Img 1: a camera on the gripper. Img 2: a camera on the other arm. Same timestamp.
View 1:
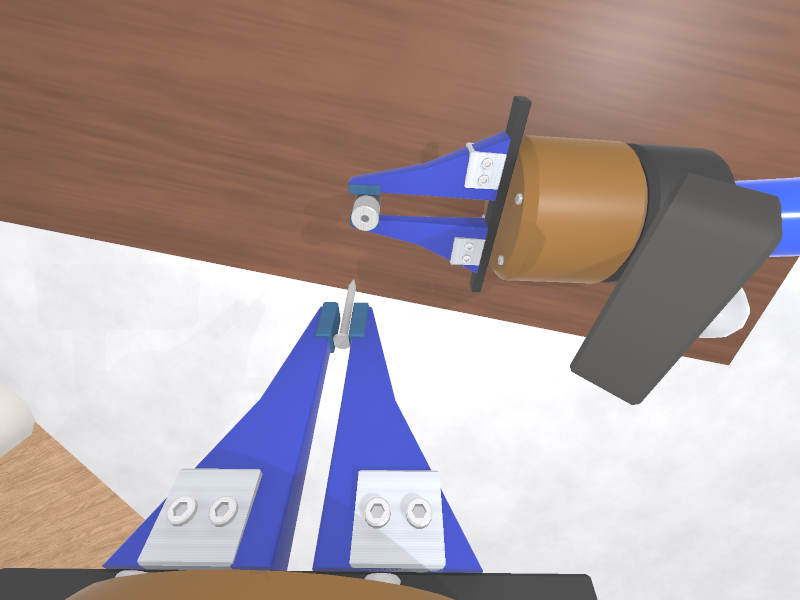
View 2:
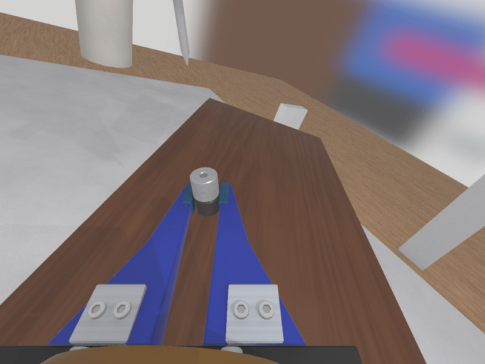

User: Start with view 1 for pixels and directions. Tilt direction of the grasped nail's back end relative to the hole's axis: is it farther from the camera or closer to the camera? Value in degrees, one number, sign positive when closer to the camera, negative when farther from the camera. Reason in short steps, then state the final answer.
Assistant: If it were straight, the grasped nail would be seen about 39° from end-on
It's seen about 39° from end-on
Its back end leans 39 - 39 = 0°
Answer: 0
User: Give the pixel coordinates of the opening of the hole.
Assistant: (364, 219)
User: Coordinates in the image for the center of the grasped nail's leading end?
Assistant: (353, 279)
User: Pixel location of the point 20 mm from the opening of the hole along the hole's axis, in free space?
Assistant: (360, 241)
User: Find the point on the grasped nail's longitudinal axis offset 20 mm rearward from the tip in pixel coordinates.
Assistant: (347, 315)
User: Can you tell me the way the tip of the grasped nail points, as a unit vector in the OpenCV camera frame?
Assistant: [0.01, -0.65, 0.76]
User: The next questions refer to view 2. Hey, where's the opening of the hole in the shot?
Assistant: (203, 174)
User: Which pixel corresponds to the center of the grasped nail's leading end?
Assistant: (187, 65)
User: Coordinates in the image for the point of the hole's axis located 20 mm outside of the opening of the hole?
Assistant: (198, 137)
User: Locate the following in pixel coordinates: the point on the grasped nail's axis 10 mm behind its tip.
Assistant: (182, 30)
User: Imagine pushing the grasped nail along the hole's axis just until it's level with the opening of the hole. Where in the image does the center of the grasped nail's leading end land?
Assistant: (203, 174)
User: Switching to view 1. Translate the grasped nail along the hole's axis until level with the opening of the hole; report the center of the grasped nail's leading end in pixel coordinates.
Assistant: (364, 219)
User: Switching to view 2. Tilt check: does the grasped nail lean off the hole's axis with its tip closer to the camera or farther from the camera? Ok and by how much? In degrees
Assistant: 0°
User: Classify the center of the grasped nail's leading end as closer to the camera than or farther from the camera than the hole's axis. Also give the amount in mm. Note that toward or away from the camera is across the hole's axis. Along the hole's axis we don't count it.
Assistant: 0.0 mm
